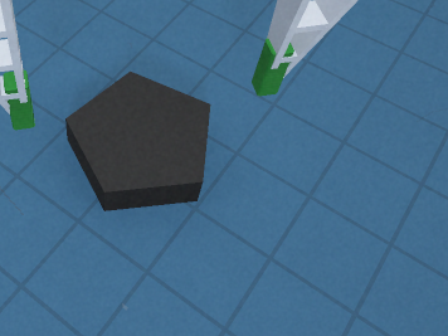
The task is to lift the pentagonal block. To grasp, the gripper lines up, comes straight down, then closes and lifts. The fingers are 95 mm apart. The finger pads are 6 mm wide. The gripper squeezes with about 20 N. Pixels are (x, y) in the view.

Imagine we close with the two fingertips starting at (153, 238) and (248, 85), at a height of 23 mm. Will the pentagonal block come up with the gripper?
No.
